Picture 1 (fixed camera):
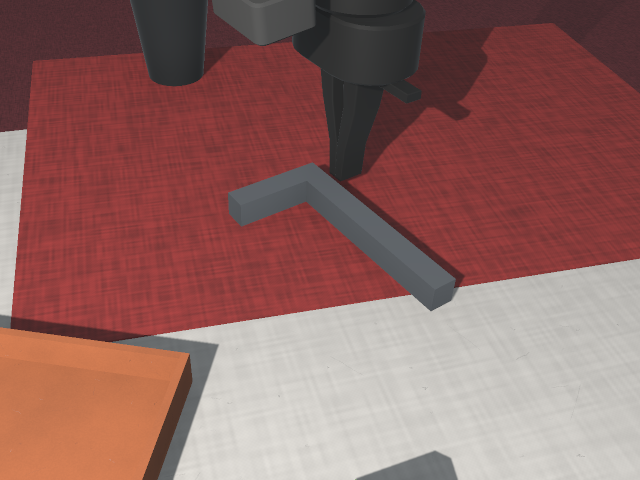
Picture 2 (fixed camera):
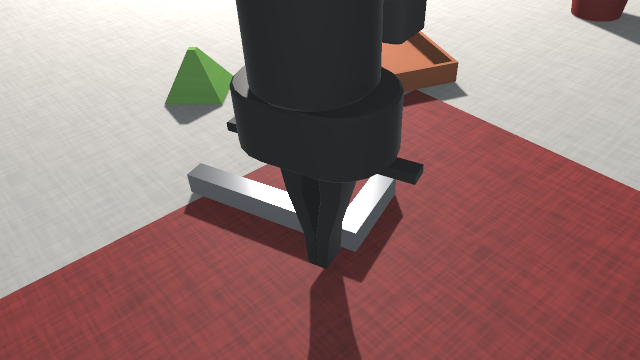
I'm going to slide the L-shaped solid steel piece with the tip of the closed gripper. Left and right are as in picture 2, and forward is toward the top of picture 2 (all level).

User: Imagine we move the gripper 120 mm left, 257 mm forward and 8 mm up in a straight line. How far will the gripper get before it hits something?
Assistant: About 18 mm
